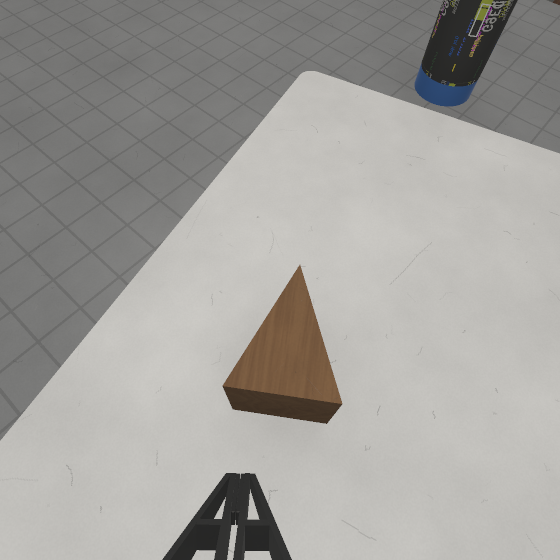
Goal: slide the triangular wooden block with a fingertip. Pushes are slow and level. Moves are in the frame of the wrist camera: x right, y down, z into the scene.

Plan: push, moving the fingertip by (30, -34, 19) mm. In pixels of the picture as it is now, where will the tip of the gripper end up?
(325, 362)

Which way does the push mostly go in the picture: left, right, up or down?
up

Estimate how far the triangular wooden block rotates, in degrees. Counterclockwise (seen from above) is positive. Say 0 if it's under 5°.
32

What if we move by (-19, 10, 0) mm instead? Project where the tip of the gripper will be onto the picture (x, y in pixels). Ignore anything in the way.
(182, 510)

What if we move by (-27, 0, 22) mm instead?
(175, 449)

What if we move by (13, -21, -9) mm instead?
(281, 427)

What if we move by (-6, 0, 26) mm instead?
(231, 446)
